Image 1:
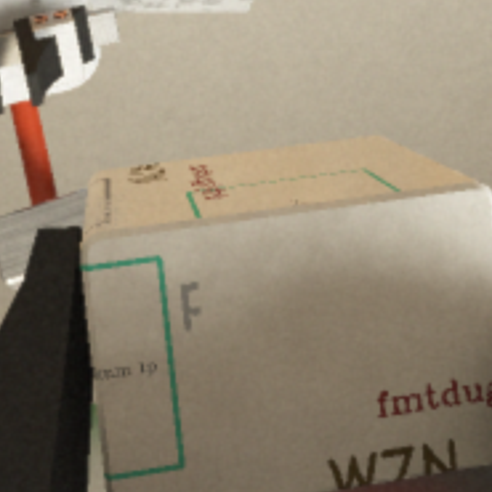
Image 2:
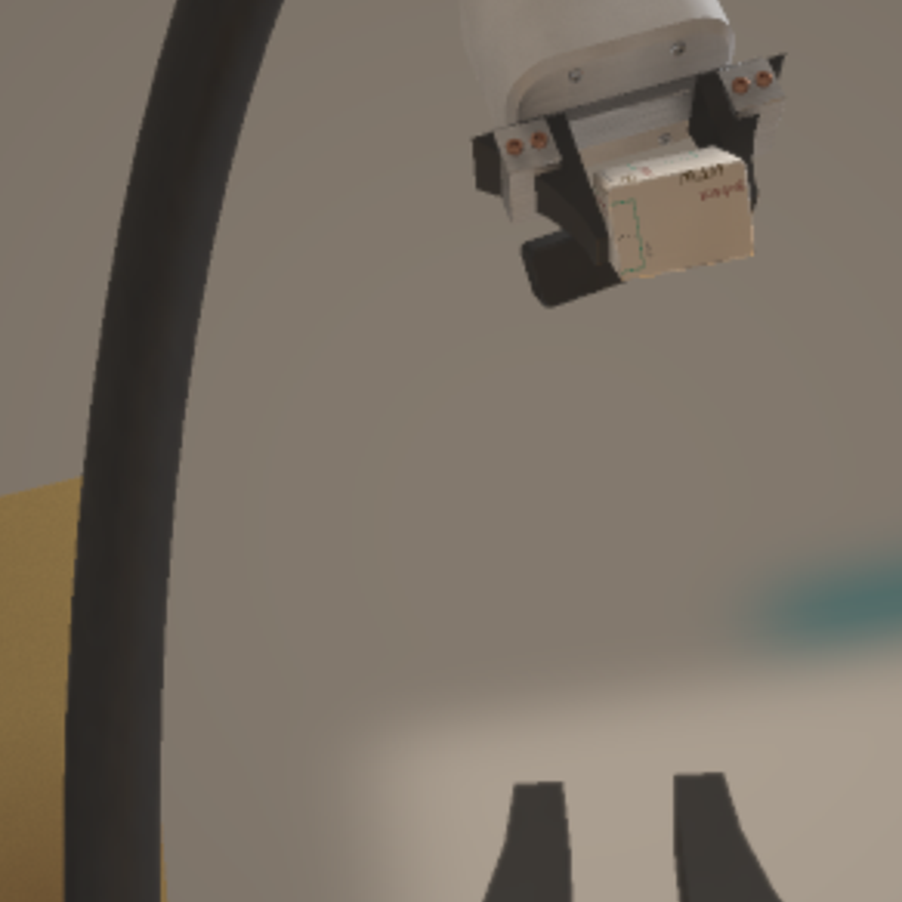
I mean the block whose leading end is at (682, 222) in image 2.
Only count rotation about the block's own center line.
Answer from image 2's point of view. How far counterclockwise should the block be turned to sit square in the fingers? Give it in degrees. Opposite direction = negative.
3
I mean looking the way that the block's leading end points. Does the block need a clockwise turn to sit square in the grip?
Yes
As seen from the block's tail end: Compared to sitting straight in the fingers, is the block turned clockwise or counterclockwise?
Counterclockwise
